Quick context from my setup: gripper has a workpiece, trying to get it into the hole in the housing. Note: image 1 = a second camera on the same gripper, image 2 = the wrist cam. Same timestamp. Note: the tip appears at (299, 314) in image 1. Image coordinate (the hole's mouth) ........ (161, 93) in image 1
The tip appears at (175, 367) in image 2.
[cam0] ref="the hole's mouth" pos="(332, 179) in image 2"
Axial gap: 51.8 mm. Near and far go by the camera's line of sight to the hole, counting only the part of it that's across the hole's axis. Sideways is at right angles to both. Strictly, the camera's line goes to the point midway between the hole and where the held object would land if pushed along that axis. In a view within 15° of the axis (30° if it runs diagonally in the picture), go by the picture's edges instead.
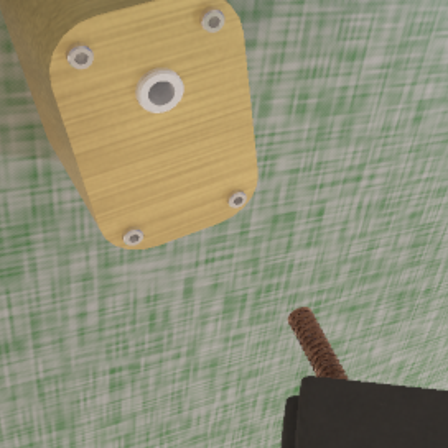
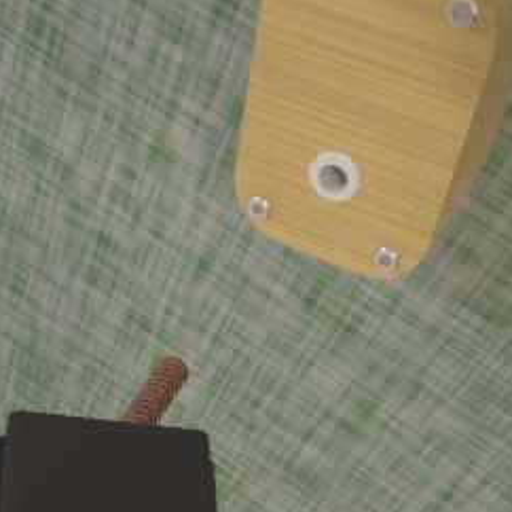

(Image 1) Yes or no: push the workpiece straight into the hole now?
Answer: No. Swing the workpiece's rear end 5° right, pivoting on its tip. Move the workpiece 2.2 mm right and 2.4 mm towards the camera. Then guide it straight in.
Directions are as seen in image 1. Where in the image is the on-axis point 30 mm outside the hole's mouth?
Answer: (239, 204)
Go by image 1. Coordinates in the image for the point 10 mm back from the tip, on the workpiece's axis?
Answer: (327, 366)
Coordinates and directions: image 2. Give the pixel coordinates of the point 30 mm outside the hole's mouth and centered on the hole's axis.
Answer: (244, 284)
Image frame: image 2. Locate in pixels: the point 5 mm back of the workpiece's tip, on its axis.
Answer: (158, 392)
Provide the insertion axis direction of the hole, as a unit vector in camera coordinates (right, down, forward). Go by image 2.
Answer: [0.50, -0.62, 0.61]
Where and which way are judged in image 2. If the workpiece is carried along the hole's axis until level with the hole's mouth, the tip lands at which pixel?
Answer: (344, 165)
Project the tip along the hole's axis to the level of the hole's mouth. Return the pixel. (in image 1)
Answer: (157, 109)
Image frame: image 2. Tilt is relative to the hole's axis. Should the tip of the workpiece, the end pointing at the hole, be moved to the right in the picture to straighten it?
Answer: Yes
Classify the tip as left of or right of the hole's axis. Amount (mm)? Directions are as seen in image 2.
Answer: 0.0 mm
